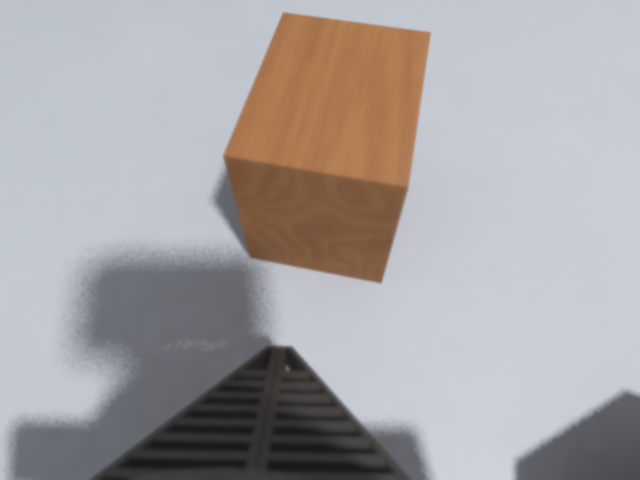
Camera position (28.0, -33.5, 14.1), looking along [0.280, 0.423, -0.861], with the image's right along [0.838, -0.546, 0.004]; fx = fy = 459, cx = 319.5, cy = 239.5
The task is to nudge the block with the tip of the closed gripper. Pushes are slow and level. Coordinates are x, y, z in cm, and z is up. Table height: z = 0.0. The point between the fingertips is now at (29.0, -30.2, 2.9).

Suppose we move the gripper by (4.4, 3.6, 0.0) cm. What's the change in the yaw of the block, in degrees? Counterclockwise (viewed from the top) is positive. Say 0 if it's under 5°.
11
